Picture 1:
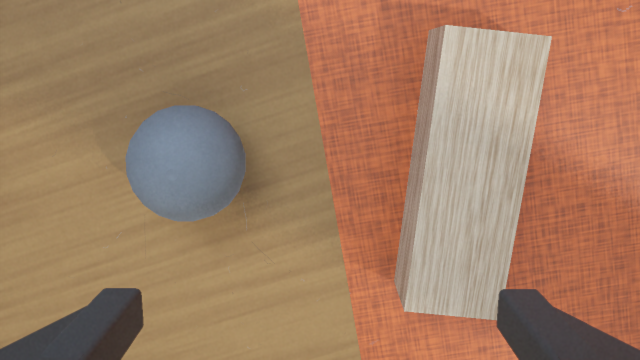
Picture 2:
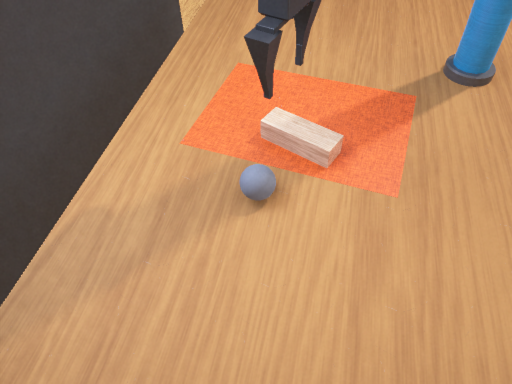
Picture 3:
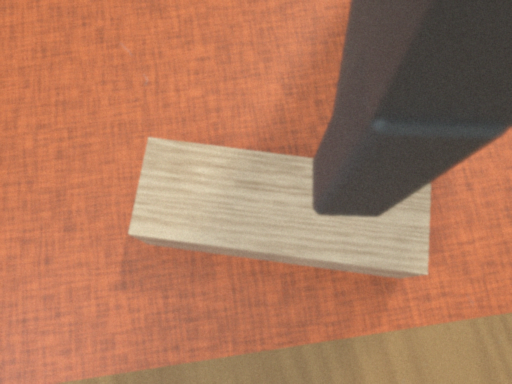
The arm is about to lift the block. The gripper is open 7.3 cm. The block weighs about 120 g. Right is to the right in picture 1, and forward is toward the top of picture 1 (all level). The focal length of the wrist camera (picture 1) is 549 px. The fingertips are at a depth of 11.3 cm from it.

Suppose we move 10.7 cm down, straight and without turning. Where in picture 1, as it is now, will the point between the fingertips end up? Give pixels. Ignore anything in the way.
[320, 191]

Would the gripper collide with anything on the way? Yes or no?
No

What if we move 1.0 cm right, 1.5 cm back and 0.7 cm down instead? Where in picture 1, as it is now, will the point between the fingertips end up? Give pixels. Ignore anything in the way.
[366, 356]

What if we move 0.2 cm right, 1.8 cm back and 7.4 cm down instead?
[326, 264]

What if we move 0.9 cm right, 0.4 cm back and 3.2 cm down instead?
[352, 270]

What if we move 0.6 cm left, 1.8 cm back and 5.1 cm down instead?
[299, 292]

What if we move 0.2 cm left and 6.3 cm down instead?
[312, 222]
